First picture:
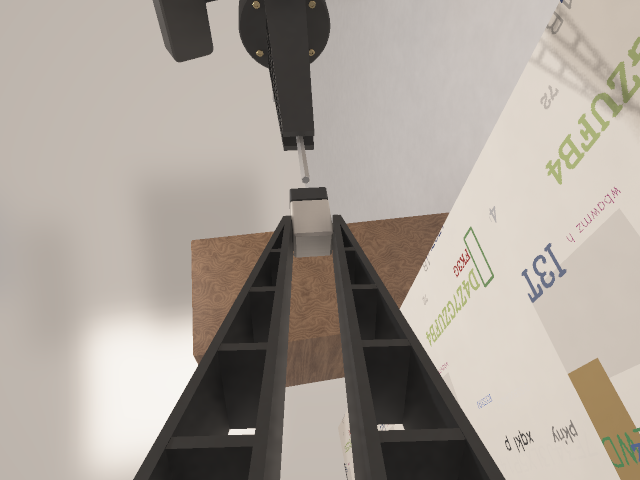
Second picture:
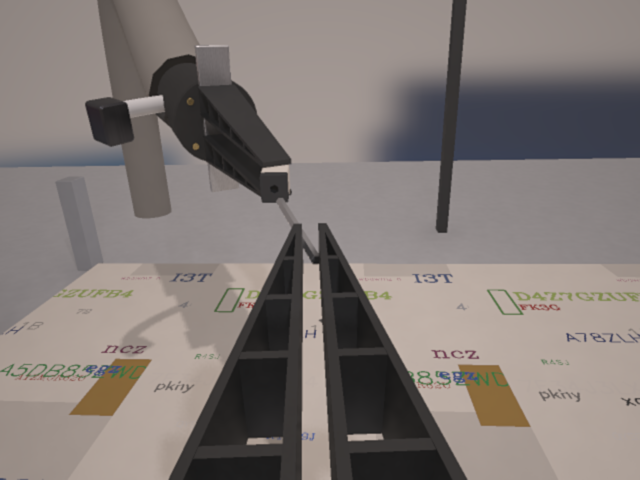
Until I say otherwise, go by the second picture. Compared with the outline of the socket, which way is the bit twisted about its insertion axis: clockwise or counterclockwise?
It's twisted counterclockwise.

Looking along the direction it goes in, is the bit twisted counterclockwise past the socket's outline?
Yes.

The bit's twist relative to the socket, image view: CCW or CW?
CCW

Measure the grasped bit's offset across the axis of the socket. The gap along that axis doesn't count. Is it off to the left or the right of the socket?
right

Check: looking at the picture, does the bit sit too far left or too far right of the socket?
Too far right

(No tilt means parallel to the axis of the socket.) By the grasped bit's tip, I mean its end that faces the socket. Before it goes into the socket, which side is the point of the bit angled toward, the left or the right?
It's angled toward the left.

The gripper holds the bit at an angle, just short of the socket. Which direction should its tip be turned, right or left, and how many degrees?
Right, 15 degrees

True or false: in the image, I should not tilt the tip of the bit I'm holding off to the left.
True
